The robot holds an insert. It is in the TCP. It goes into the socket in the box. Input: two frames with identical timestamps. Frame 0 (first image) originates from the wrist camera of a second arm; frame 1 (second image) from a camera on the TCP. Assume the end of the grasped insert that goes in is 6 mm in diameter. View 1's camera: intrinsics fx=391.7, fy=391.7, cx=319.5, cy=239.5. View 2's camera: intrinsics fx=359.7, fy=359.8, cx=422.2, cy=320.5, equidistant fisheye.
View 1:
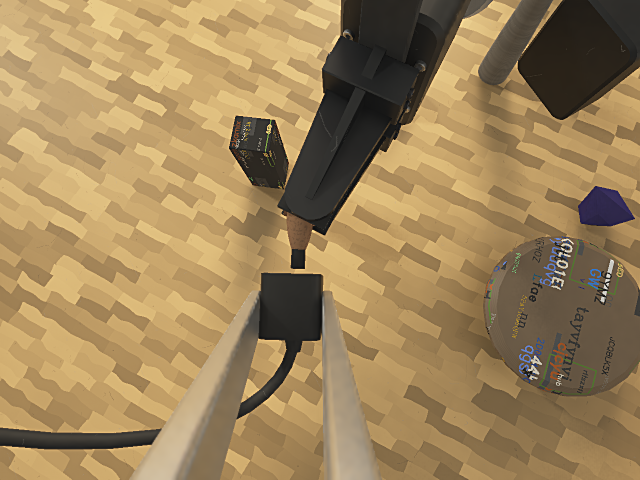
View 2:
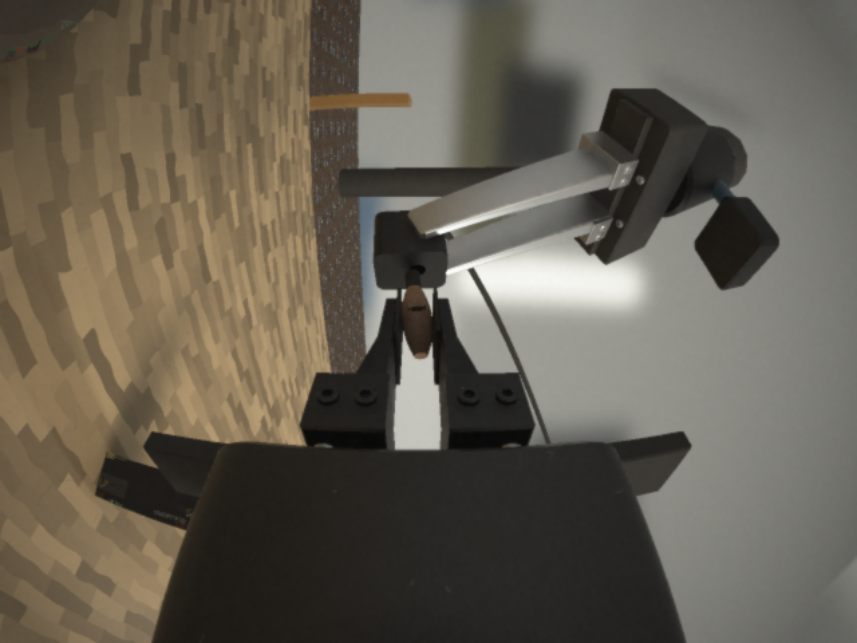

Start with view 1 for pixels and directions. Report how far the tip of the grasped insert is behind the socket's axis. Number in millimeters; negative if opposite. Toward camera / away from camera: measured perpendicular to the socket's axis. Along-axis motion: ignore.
2.3
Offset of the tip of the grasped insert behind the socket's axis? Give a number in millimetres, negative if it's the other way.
2.3
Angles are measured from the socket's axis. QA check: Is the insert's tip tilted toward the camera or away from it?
The tip is tilted 2° away from the camera.
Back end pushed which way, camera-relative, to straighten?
Away from the camera.
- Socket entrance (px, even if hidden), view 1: (295, 274)
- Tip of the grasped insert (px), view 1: (297, 268)
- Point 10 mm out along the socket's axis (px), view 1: (296, 250)
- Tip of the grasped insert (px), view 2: (412, 274)
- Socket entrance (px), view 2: (417, 270)
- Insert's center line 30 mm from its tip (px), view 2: (419, 337)
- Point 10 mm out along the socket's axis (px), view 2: (419, 289)
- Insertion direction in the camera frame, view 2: [-0.06, -0.85, 0.53]
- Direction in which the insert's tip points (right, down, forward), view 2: [-0.10, -0.83, 0.54]
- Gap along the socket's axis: 2.3 mm
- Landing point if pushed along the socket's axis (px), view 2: (411, 269)
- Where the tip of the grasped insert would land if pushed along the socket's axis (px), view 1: (297, 274)
